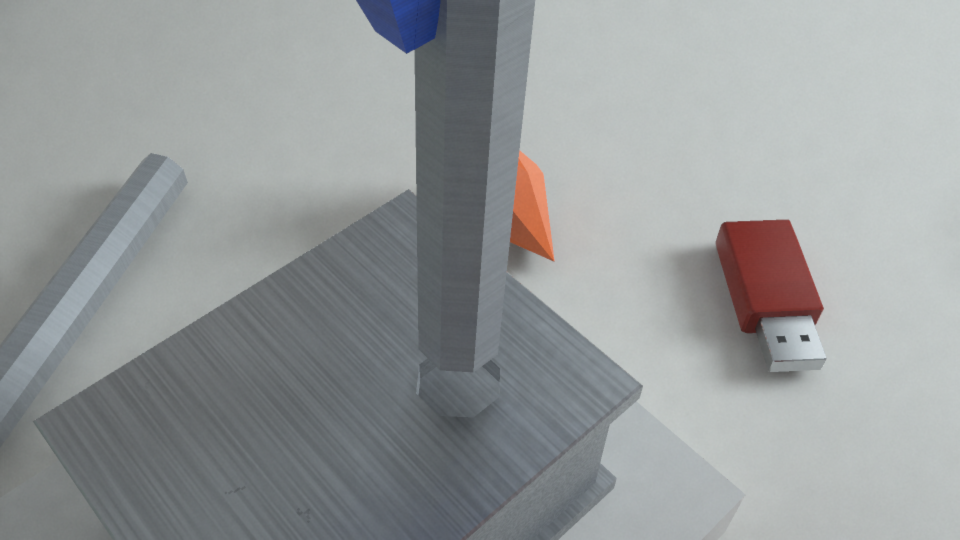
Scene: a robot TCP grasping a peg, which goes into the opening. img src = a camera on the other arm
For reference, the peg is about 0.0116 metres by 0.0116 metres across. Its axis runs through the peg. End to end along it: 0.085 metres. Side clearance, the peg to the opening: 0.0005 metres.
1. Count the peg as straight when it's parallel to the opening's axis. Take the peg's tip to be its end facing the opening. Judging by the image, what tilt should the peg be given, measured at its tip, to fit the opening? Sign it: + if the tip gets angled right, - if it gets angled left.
2°

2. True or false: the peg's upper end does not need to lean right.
true

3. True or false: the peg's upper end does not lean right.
false

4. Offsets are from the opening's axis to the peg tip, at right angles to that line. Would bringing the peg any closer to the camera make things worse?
No
